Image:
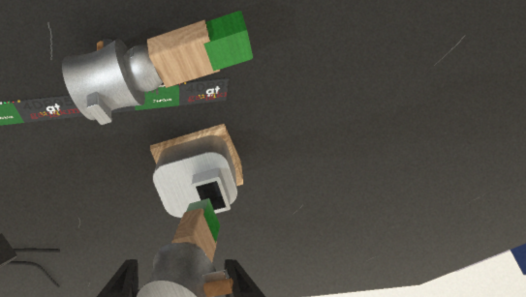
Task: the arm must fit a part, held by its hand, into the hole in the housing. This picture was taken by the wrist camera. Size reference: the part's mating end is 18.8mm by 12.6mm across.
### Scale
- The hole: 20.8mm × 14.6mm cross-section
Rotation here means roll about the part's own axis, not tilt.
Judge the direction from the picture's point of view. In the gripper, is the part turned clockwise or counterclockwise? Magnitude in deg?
23° counterclockwise

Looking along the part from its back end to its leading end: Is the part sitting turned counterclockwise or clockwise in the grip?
Counterclockwise

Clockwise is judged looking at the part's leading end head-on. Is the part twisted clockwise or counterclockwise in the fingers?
Clockwise
